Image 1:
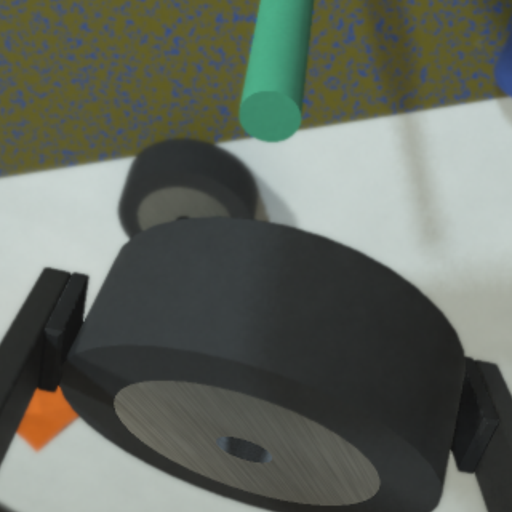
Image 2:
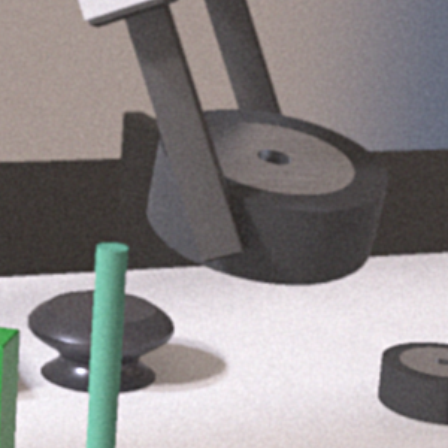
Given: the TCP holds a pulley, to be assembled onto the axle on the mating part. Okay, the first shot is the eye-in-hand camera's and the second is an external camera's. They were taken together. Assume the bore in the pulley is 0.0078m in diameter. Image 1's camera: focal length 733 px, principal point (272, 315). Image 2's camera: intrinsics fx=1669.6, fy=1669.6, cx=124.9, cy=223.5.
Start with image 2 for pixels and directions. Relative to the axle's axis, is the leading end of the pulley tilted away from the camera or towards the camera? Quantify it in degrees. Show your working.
If it were straight, the pulley would be seen about 75° from end-on
It's seen about 64° from end-on
Its back end leans 75 - 64 = 11° towards the camera, so its leading end points away from the camera
=> 11 degrees away

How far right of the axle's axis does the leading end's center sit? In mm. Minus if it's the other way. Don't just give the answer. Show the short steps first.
Leading end at (258, 230), axle at (112, 247)
Gap along the axis ≈ 5.9 mm
Pushed straight on, it lands at (256, 255)
Its miss has a component of 143.8 px right
Scale that way ≈ 4.39 px/mm
Offset = 143.8 / 4.39 = 32.8 mm
=> 32.8

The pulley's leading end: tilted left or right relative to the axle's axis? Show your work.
Leading end at (258, 230)
10 mm back along its center line: (266, 191)
If it were straight, that would be at (261, 187)
The difference has a component of 5.0 px right
At about 4.46 px/mm, that's 5.0 / 4.46 = 1.1 mm
Its back end leans asin(1.1 / 10) = 6° that way, so its leading end points left
=> left
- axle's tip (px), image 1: (269, 117)
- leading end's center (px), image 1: (283, 331)
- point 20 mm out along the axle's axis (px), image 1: (250, 247)
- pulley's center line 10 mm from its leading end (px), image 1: (263, 392)
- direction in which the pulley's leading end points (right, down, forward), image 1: [0.29, -0.82, 0.49]
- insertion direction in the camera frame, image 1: [0.09, -0.79, 0.61]
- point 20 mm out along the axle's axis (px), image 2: (117, 161)
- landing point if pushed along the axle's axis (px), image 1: (286, 299)

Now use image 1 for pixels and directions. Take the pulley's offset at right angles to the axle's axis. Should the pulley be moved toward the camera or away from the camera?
toward the camera

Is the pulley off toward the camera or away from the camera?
away from the camera
